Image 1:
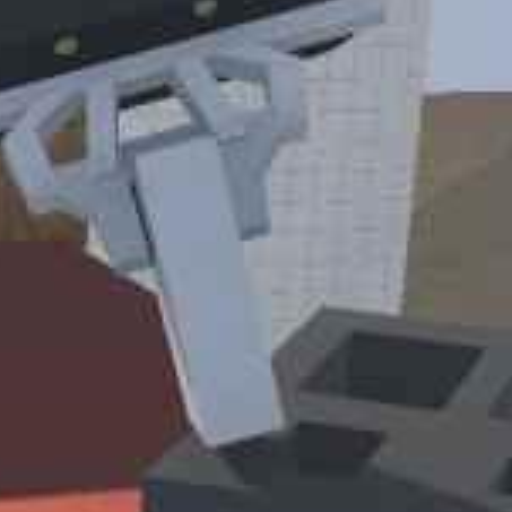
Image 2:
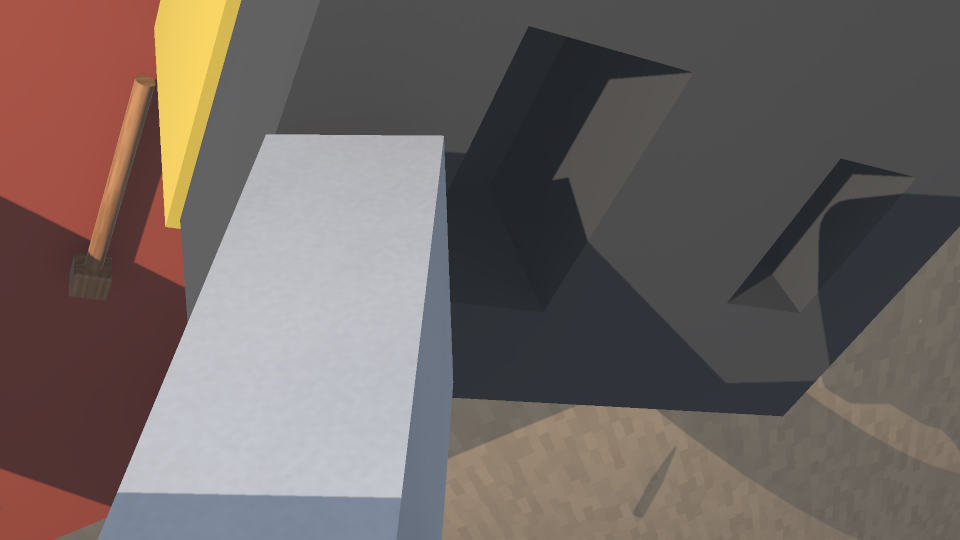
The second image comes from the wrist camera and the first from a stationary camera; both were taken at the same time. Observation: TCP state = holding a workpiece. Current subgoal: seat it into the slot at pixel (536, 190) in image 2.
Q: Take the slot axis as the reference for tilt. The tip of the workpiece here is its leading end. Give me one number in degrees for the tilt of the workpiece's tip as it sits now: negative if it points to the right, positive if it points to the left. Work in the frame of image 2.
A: -15°
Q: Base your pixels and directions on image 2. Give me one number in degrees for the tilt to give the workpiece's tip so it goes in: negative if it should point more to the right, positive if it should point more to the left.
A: +15°
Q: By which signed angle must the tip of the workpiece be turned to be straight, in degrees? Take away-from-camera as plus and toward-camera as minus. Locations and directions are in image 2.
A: -11°
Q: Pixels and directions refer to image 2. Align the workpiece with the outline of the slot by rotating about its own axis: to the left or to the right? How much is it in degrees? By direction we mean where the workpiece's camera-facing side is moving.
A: Right, 24 deg
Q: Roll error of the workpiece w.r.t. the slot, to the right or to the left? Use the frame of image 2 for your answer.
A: Left
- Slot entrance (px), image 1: (325, 449)
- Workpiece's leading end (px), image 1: (236, 424)
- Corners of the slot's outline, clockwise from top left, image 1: (299, 420), (389, 433), (353, 480), (258, 465)
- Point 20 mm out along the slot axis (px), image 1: (332, 371)
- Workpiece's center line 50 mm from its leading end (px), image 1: (186, 225)
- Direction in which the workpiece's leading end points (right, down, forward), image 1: [0.26, 0.92, 0.30]
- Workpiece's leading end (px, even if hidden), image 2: (370, 267)
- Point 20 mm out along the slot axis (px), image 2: (591, 299)
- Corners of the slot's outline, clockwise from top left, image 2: (528, 25), (693, 72), (543, 312), (396, 295)
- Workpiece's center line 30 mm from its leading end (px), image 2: (331, 465)
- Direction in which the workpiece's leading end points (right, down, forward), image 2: [0.03, -0.63, 0.78]
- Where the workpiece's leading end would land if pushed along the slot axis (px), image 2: (360, 232)
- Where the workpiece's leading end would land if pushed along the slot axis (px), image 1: (234, 449)
